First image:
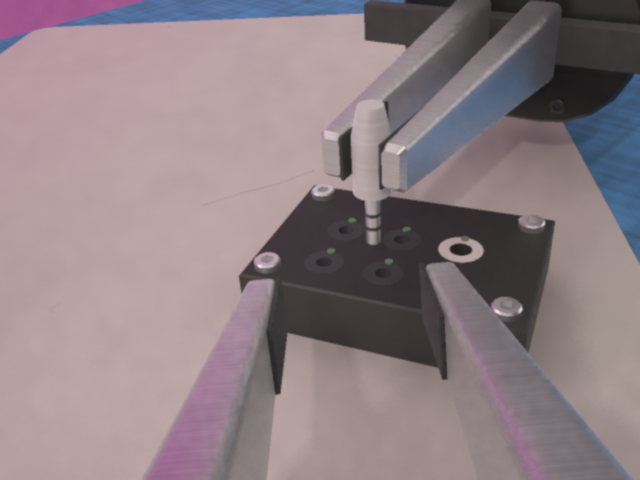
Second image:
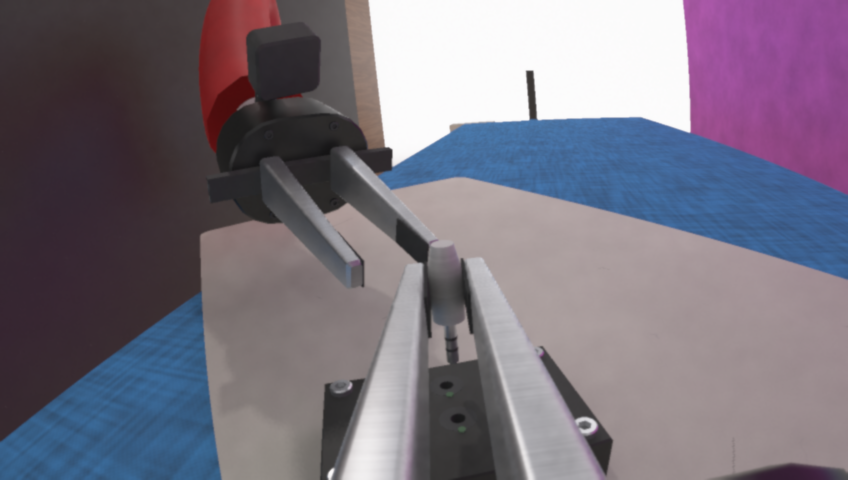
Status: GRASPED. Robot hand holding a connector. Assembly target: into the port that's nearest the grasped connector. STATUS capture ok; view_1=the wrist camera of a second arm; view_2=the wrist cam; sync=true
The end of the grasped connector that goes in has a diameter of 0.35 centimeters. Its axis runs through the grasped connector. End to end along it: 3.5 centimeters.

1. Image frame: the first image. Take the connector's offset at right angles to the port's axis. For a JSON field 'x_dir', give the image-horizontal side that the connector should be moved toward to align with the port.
right
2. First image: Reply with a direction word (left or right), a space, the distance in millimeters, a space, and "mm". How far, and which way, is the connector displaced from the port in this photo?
left 2 mm
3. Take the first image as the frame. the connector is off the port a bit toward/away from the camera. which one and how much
away, 1 mm
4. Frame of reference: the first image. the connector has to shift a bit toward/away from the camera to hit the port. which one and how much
toward, 1 mm
